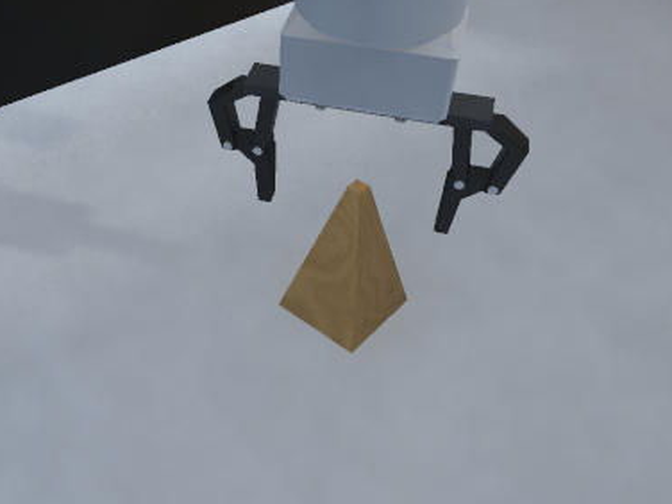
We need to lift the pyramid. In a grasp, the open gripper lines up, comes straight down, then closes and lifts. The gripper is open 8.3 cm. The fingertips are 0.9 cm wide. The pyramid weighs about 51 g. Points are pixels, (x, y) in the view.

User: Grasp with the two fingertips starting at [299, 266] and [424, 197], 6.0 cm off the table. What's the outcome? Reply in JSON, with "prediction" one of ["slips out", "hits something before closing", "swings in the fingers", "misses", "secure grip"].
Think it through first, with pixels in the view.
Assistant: Way in: clear.
The fingers overlap it by 2.2 cm from their tips.
Width at the pads: 1.9 cm
Once gripped, the pads press on it about 20° from head-on.
Weight: about 51 g
Center of mass: [347, 272], 0.7 cm horizontally from the middle of where it's gripped
The pads can hold that.
Answer: {"prediction": "secure grip"}
